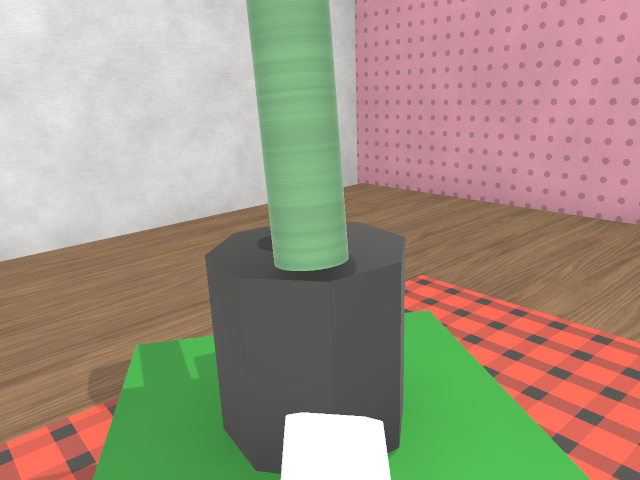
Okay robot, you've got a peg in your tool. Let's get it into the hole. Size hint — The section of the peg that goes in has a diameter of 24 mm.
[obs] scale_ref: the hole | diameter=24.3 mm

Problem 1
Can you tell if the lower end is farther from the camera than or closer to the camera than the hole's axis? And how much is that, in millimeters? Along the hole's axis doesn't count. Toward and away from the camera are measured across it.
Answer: Closer, 33.1 mm
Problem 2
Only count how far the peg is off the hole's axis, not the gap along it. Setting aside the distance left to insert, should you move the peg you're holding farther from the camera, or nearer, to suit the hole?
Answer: Farther
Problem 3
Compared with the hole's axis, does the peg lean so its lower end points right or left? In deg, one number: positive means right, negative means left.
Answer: +3
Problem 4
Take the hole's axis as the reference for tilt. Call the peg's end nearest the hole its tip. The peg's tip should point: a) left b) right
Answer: a
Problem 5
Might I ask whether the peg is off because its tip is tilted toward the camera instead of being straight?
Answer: Yes
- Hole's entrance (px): (287, 242)
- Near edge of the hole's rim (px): (287, 251)
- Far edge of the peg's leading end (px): (310, 251)
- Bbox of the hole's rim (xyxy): [255, 233, 318, 251]
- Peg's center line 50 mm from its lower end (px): (296, 100)
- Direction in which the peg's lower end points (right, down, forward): [0.08, 0.97, 0.21]
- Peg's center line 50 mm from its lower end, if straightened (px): (304, 99)
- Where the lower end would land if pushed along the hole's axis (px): (311, 270)
